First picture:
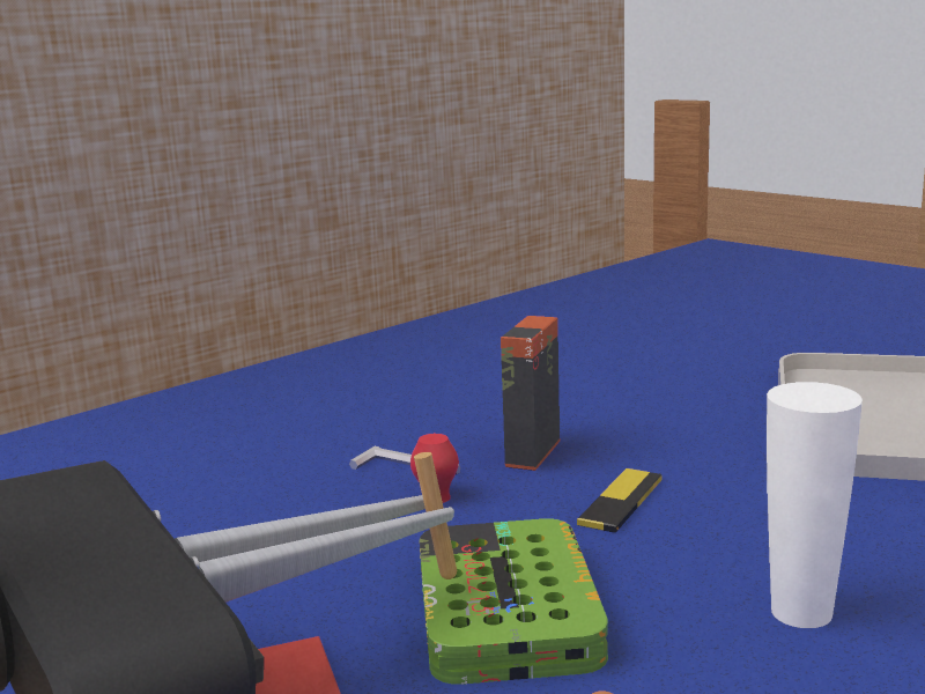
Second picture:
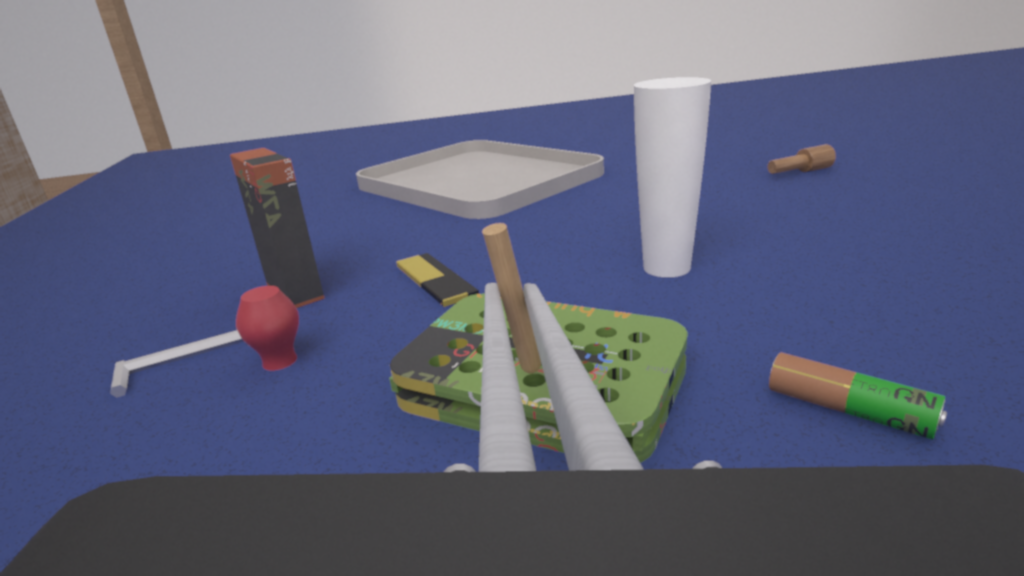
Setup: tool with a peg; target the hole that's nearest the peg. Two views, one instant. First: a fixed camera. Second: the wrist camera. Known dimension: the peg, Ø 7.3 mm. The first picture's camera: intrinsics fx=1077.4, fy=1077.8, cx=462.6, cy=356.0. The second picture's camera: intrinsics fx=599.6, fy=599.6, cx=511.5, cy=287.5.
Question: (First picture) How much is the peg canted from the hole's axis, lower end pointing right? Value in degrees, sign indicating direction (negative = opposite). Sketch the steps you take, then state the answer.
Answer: Lower end at (449, 578)
50 mm back along its center line: (425, 466)
If it were straight, that would be at (444, 467)
The difference has a component of 18.9 px left
At about 2.49 px/mm, that's 18.9 / 2.49 = 7.6 mm
Its tail end leans asin(7.6 / 50) = 9° that way, so its lower end points right
=> 9
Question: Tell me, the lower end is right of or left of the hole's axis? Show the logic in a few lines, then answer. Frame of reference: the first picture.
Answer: Lower end at (449, 578), hole at (455, 588)
Gap along the axis ≈ 5.4 mm
Pushed straight in, it lands at (450, 590)
Its miss has a component of 5.1 px left
Scale that way ≈ 2.4 px/mm
Offset = 5.1 / 2.4 = 2.1 mm
=> left
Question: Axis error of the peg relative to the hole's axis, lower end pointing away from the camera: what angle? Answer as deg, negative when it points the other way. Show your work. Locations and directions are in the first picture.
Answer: If it were straight, the peg would be seen about 61° from end-on
It's seen about 66° from end-on
Its tail end leans 66 - 61 = 5° away from the camera, so its lower end points toward the camera
=> -5
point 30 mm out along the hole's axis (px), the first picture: (452, 523)
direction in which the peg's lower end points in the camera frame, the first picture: [0.20, 0.95, 0.23]
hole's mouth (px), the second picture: (534, 380)
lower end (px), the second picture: (532, 370)
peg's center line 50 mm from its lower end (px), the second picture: (498, 242)
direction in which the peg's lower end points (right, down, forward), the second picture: [0.22, 0.84, 0.50]
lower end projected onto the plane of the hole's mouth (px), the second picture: (533, 383)
